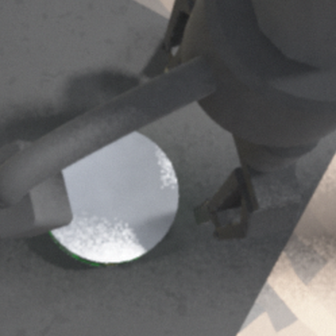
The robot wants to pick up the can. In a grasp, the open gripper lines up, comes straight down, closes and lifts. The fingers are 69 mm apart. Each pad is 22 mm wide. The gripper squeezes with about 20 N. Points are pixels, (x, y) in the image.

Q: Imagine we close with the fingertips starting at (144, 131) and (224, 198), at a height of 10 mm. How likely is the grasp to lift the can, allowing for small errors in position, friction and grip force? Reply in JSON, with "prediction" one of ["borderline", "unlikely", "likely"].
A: {"prediction": "unlikely"}
